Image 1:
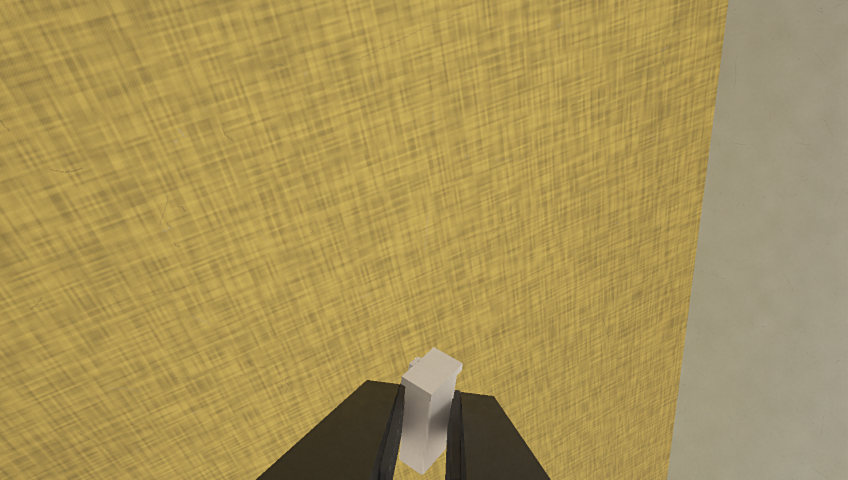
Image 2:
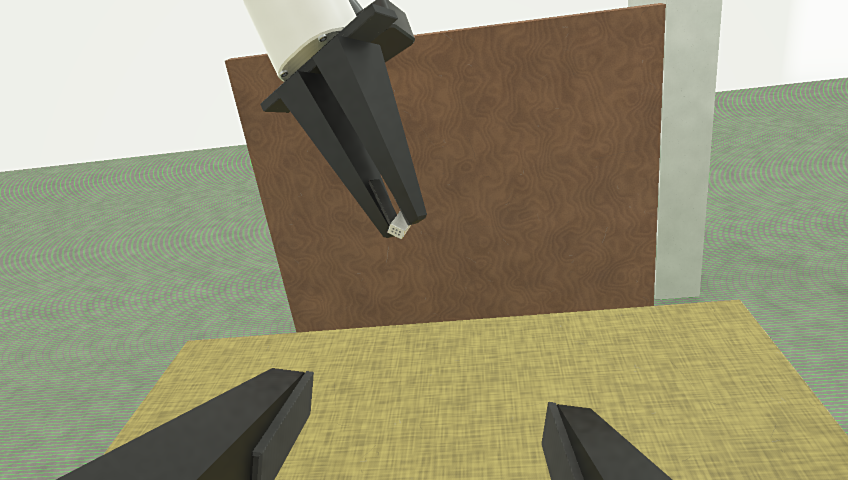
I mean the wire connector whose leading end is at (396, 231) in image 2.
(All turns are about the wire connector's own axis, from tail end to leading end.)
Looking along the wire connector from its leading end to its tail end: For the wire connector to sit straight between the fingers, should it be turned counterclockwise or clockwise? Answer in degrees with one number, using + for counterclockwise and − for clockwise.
-31
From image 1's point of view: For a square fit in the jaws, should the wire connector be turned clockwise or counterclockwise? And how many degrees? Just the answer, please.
Counterclockwise, 31 degrees
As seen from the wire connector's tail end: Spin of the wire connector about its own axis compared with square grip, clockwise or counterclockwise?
Clockwise
